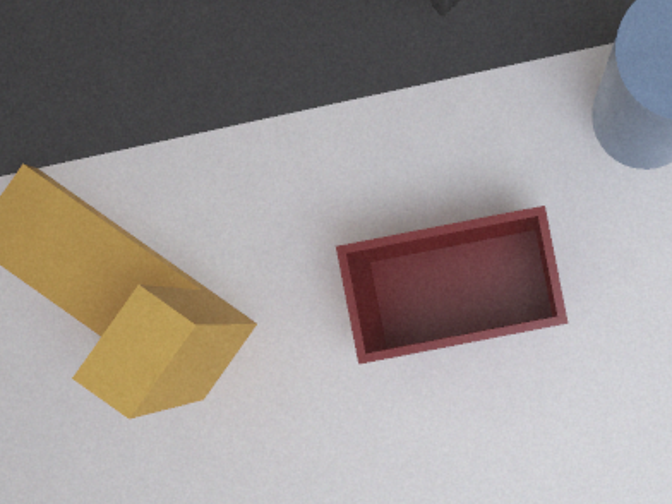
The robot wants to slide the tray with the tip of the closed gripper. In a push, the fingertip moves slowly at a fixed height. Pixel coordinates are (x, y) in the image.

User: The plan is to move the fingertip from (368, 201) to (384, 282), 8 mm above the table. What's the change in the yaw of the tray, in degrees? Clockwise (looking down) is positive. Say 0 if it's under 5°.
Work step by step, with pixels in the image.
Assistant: In the image, it goes mostly down.
The center of mass is at (457, 287).
The push's line passes left of the center of mass.
Pushing down, left of the center of mass, turns it counterclockwise.
Answer: -27
